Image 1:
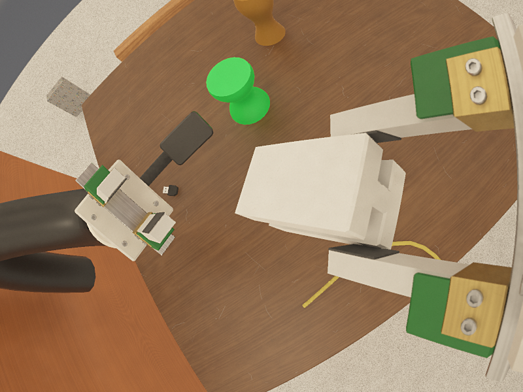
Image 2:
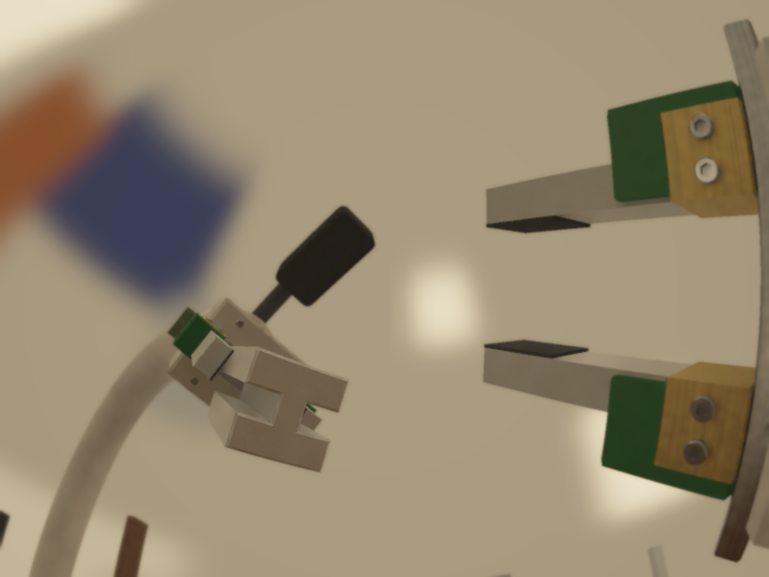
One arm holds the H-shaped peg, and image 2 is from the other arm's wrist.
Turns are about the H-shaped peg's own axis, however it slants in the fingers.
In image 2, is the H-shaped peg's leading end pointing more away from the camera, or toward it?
toward
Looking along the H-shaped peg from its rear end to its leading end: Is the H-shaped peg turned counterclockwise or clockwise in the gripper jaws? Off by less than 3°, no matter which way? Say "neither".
clockwise
